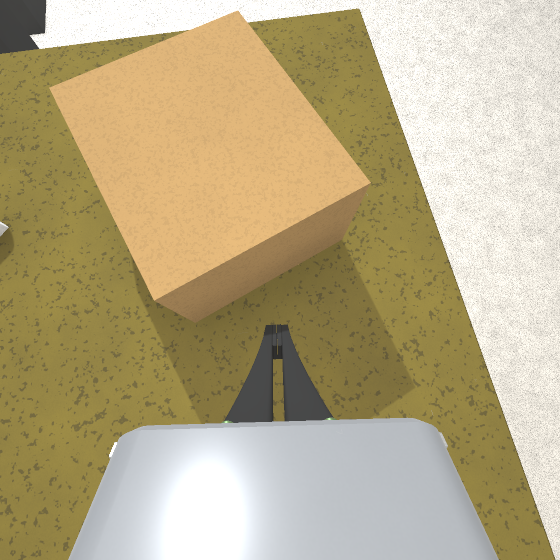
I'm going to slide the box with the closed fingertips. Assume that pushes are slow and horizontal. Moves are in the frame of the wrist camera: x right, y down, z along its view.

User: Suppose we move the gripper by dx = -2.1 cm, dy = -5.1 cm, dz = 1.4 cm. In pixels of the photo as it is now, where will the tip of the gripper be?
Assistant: [242, 241]

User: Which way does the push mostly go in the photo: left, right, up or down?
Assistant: up

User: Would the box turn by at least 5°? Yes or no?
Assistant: No

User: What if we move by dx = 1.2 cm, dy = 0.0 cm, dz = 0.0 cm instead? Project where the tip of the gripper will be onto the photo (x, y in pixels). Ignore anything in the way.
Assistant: [297, 330]

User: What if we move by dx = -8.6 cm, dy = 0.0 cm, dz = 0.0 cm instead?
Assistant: [120, 330]

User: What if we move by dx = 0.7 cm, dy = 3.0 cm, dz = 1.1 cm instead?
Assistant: [288, 379]

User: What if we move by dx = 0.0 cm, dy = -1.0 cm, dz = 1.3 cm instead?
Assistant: [277, 310]
